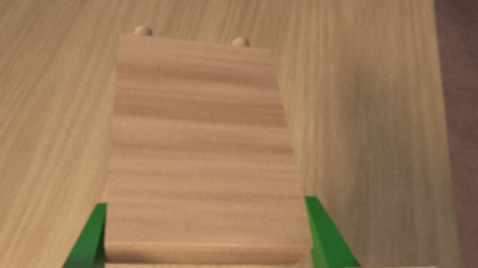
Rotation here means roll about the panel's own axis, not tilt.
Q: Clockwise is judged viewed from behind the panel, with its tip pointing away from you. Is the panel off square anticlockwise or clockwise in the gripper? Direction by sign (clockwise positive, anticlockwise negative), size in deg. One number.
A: 11.6
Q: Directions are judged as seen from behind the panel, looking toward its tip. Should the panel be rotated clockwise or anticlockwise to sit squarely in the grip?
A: anticlockwise
